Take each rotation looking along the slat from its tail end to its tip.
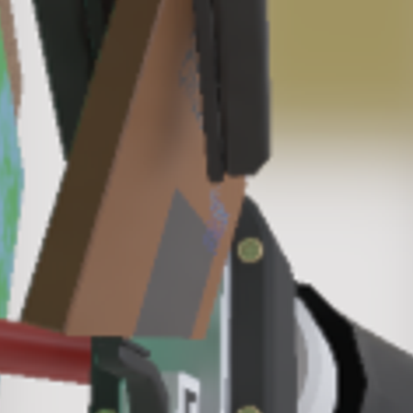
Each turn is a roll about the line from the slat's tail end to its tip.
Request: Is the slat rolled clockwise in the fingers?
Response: yes
